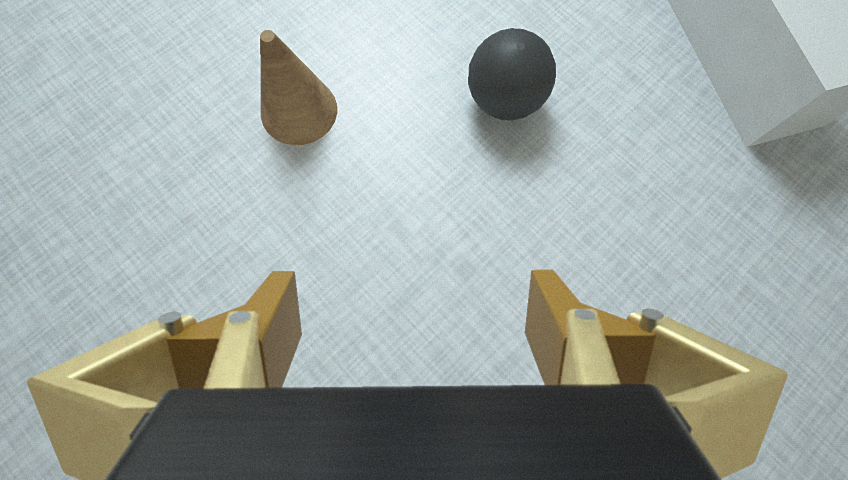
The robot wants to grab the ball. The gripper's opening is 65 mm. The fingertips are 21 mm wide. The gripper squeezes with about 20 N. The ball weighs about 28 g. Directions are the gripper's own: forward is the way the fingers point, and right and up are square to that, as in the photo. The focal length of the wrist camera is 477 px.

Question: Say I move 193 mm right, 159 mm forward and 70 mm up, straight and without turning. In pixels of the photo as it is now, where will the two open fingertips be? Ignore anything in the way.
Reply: [710, 36] and [828, 37]

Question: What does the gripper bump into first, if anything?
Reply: The block

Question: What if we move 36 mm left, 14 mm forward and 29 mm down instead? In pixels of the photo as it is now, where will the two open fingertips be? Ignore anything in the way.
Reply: [206, 358] and [402, 357]

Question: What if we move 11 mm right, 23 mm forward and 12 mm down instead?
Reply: [348, 300] and [541, 299]

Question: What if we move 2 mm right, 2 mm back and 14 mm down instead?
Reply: [310, 349] and [533, 347]

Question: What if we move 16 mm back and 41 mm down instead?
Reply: [300, 457] and [526, 454]

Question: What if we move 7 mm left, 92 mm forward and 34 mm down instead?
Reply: [331, 265] and [465, 265]

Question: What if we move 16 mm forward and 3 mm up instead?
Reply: [308, 268] and [517, 267]

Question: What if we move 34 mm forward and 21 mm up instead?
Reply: [315, 196] and [510, 195]

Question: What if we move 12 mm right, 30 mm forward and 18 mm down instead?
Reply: [356, 304] and [538, 303]
